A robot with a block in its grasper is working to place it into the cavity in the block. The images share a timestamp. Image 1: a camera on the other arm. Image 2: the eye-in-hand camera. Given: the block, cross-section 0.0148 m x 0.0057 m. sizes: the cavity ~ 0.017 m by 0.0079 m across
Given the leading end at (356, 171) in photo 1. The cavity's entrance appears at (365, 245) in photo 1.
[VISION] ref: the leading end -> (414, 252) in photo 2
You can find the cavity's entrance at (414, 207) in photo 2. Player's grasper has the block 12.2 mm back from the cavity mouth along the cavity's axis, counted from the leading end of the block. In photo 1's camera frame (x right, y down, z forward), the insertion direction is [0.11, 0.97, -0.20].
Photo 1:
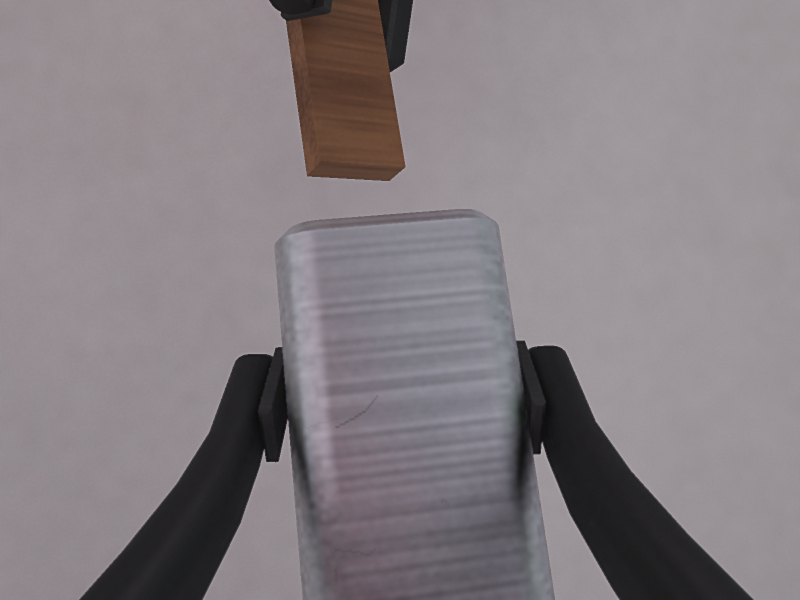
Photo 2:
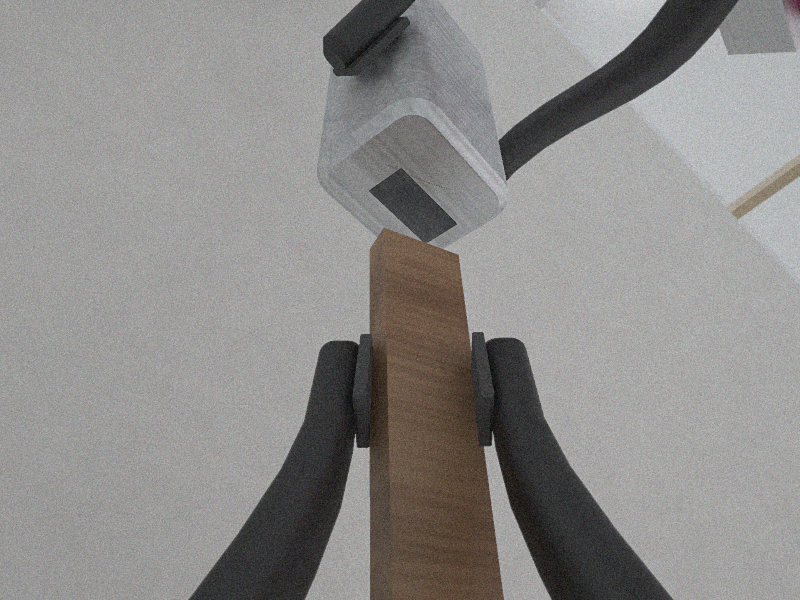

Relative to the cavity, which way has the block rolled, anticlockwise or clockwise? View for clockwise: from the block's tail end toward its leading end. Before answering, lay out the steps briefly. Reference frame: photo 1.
Across its leading end, its midline runs from (313, 169) to (397, 174)
Matched to the cavity, that would run from (310, 176) to (402, 166)
So it's rolled about 23° anticlockwise
Answer: anticlockwise

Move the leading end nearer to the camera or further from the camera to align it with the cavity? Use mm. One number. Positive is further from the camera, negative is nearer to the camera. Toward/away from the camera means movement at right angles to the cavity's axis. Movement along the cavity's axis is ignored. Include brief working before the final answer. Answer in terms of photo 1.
Photo 1: leading end at (356, 171), cavity at (365, 245)
Photo 2: leading end at (414, 252), cavity at (414, 207)
Let g be the gap along the axis, d the offset away from photo 1's camera, and s the offset to the right in photo 1
s ≈ 0.0 mm
In photo 1 it looks 11.6 mm out along the axis: 0.96 g - 0.28 d = 11.6
In photo 2 it looks -0.2 mm across the axis (right is positive): -0.84 d - 0.54 s = -0.2
Solving: g = 12.2 mm, d = 0.2 mm
Answer: -0.2

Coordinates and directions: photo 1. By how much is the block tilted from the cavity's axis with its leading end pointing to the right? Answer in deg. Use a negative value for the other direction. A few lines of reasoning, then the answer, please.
Leading end at (356, 171)
20 mm back along its center line: (339, 58)
If it were straight, that would be at (344, 58)
The difference has a component of 4.9 px to the left
At about 6.09 px/mm, that's 4.9 / 6.09 = 0.8 mm
Its tail end leans asin(0.8 / 20) = 2° that way, so its leading end points to the right
Answer: 2

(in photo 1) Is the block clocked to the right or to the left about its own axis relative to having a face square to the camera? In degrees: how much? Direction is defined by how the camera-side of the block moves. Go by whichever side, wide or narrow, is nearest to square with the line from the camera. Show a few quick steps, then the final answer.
Across its leading end, its midline runs from (313, 169) to (397, 174)
Square to the camera, that would run from (310, 178) to (402, 165)
So it's rolled about 28° to the right
Answer: 28° right

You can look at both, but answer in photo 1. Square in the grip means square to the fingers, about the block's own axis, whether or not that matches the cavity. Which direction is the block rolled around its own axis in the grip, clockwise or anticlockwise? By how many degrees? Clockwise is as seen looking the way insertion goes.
29° clockwise
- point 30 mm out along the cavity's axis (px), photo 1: (346, 69)
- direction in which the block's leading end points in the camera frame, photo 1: [0.15, 0.97, -0.19]
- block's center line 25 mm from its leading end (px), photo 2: (422, 366)
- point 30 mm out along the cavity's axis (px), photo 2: (418, 326)
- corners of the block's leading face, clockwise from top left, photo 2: (383, 227), (458, 254), (442, 275), (369, 249)
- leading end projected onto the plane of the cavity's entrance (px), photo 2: (412, 208)
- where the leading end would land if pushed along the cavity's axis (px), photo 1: (364, 245)
